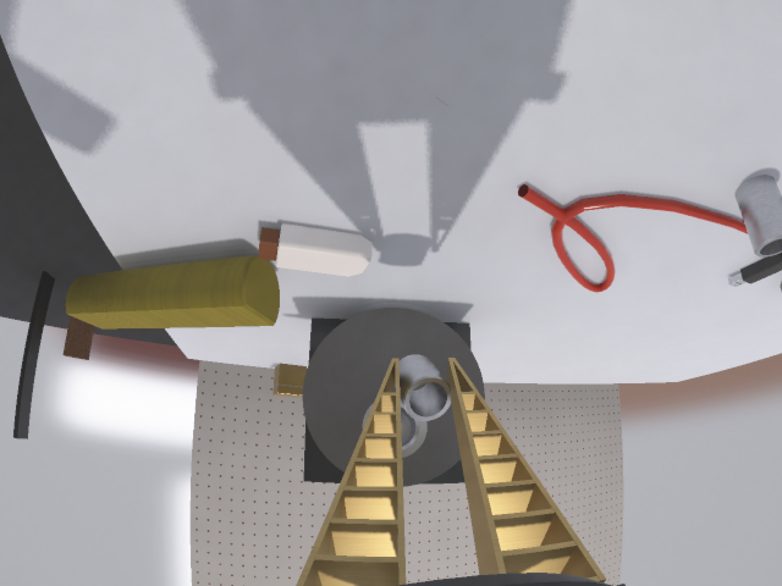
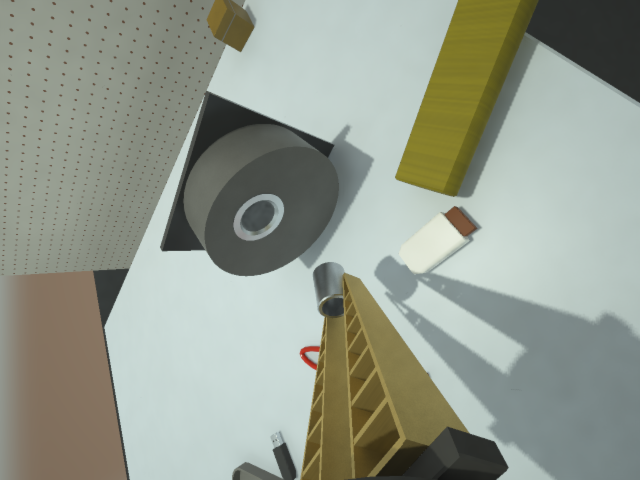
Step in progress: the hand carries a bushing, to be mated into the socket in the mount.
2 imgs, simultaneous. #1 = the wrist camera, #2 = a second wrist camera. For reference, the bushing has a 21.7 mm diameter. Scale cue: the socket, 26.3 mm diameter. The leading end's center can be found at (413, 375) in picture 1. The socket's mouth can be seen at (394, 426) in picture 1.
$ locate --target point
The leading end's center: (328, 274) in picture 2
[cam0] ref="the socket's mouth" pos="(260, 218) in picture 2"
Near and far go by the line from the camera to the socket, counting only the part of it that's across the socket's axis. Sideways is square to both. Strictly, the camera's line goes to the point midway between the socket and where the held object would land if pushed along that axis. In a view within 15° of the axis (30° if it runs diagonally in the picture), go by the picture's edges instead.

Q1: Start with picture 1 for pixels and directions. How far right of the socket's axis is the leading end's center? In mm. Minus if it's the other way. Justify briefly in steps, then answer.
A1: Leading end at (413, 375), socket at (394, 426)
Gap along the axis ≈ 58.4 mm
Pushed straight in, it lands at (402, 389)
Its miss has a component of 7.3 px right
Scale that way ≈ 1.62 px/mm
Offset = 7.3 / 1.62 = 4.5 mm
Final answer: 4.5
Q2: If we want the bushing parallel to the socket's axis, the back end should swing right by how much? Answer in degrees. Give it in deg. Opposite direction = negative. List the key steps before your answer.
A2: Leading end at (413, 375)
20 mm back along its center line: (423, 391)
If it were straight, that would be at (419, 368)
The difference has a component of 4.8 px right
At about 2.24 px/mm, that's 4.8 / 2.24 = 2.1 mm
Its back end leans asin(2.1 / 20) = 6° that way, so its leading end points left
Final answer: -6
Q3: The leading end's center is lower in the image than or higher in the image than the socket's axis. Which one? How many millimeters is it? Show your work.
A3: Leading end at (413, 375), socket at (394, 426)
Gap along the axis ≈ 58.4 mm
Pushed straight in, it lands at (402, 389)
Its miss has a component of 37.1 px up in the image
Scale that way ≈ 1.59 px/mm
Offset = 37.1 / 1.59 = 23.3 mm
Final answer: 23.3 mm higher
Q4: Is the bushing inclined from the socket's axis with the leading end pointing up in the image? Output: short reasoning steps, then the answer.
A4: Leading end at (413, 375)
20 mm back along its center line: (423, 391)
If it were straight, that would be at (419, 368)
The difference has a component of 22.7 px down in the image
At about 2.23 px/mm, that's 22.7 / 2.23 = 10.2 mm
Its back end leans asin(10.2 / 20) = 31° that way, so its leading end points up in the image
Final answer: yes
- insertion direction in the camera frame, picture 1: [-0.07, 0.35, 0.94]
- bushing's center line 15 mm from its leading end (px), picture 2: (332, 290)
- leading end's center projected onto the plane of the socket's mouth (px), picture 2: (282, 224)
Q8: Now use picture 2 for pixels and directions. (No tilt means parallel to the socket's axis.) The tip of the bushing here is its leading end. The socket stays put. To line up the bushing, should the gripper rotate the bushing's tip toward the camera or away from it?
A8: Rotate the tip 23° toward the camera.
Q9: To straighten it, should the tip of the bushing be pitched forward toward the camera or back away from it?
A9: The tip should be pitched forward toward the camera.
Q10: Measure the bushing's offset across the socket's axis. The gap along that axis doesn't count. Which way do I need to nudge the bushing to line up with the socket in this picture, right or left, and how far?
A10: Left, 9.1 mm
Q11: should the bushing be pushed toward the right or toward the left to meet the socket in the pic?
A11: toward the left
